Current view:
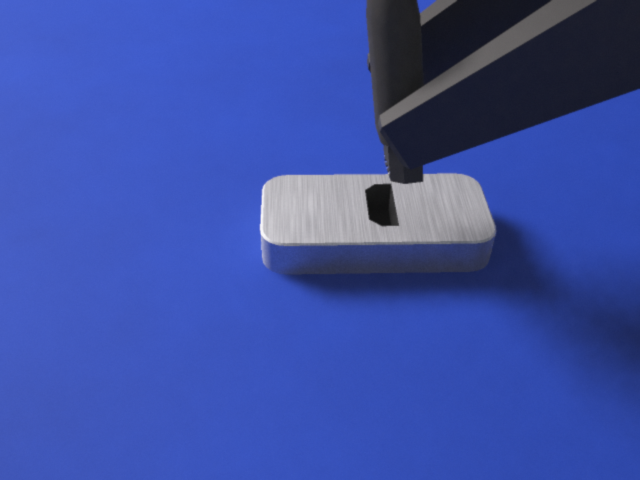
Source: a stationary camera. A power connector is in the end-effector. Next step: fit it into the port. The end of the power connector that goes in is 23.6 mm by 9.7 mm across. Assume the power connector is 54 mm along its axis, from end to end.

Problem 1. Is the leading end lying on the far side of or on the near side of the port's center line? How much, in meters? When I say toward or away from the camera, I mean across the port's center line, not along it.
Near side, 0.0095 m

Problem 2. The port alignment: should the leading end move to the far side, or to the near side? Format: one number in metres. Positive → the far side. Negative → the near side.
+0.0095

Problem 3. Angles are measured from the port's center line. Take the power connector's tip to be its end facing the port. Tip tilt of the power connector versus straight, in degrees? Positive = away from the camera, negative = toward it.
-14°

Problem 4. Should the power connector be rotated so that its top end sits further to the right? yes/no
yes

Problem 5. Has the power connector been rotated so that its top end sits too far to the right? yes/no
no
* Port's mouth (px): [381, 204]
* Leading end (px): [402, 170]
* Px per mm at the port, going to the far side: 1.8
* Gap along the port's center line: 0.0218 m
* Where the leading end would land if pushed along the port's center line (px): [396, 223]
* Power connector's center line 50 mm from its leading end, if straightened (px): [420, 17]
